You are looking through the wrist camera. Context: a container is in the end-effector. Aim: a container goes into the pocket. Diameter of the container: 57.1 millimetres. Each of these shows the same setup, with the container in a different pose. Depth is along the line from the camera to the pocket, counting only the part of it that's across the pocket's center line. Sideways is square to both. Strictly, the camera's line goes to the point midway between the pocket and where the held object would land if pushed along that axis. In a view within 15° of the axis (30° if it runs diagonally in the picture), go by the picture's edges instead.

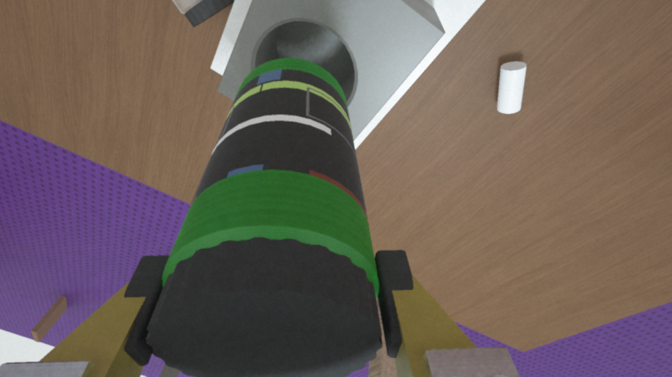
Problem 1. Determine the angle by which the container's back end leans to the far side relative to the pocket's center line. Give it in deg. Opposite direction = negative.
-5
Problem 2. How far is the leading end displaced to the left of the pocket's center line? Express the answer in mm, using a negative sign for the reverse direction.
-3.1
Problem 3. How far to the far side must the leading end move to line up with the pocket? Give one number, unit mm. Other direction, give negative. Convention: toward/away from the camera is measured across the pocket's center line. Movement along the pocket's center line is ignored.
-6.2
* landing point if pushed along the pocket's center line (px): (303, 88)

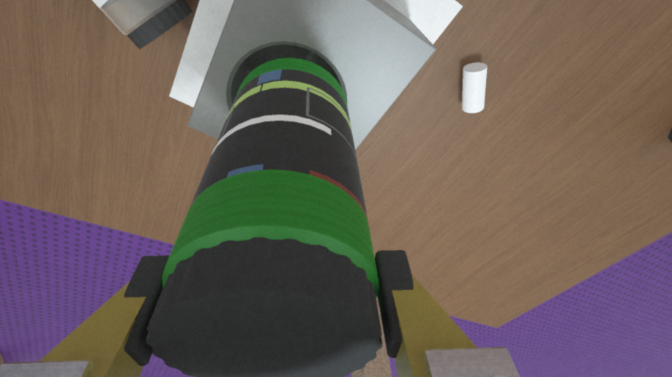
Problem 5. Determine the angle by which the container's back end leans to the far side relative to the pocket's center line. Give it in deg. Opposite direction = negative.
0
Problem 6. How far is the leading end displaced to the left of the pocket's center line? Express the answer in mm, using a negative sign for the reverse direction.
-3.0
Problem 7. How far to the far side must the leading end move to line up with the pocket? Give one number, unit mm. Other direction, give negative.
-2.4
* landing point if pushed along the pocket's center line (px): (292, 108)
